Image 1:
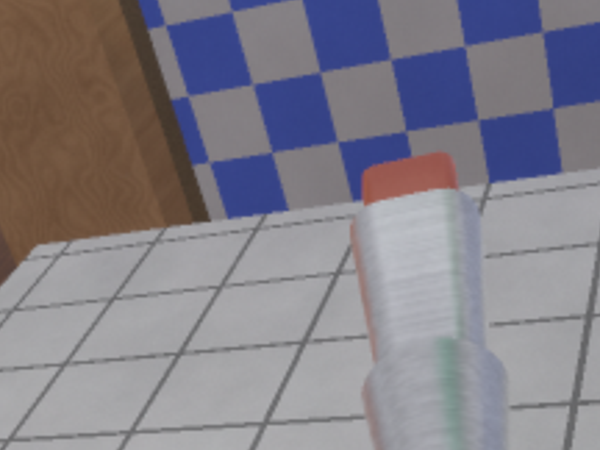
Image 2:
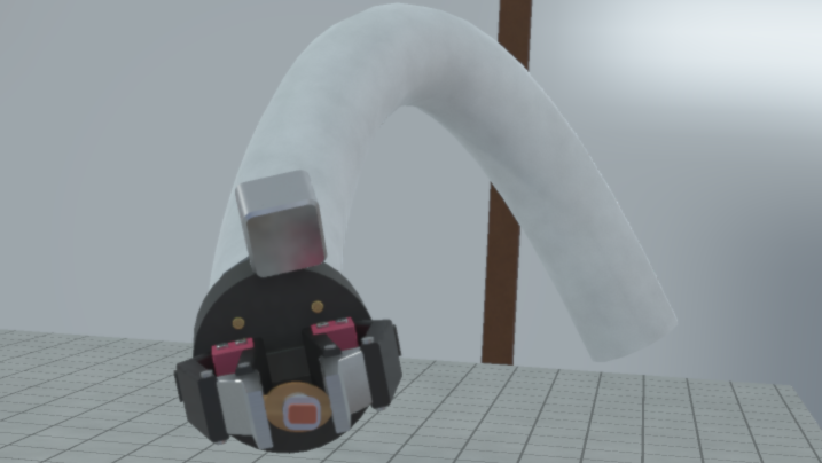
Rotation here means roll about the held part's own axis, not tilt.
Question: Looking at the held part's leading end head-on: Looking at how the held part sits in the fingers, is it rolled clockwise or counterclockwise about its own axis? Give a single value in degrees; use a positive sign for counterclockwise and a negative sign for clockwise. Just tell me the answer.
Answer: -12

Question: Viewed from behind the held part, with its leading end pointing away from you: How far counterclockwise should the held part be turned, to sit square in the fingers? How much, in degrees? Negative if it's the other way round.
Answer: -12
